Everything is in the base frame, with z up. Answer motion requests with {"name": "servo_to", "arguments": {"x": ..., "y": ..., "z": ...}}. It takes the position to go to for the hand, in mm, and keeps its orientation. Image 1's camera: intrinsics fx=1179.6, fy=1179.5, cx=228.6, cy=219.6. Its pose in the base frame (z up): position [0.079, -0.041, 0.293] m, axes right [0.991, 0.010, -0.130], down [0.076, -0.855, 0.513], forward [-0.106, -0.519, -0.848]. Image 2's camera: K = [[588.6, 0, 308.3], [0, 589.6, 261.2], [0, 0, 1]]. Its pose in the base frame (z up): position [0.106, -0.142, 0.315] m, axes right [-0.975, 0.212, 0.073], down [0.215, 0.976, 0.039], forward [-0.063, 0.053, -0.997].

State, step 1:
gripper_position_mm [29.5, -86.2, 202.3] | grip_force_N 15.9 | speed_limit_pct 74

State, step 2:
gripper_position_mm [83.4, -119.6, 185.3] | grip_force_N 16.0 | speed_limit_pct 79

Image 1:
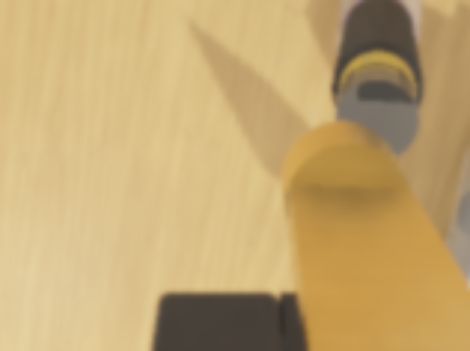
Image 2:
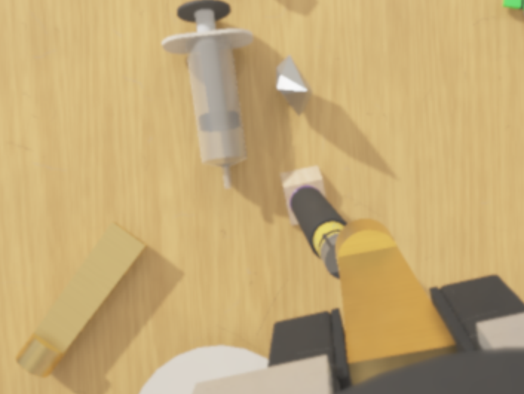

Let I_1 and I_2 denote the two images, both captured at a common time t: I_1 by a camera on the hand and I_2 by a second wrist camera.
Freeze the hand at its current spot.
{"name": "servo_to", "arguments": {"x": 83.4, "y": -119.6, "z": 185.3}}

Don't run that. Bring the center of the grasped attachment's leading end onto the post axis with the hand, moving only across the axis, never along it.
{"name": "servo_to", "arguments": {"x": 88.7, "y": -112.8, "z": 183.6}}

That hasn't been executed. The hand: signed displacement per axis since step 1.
[53.9, -33.4, -17.0]
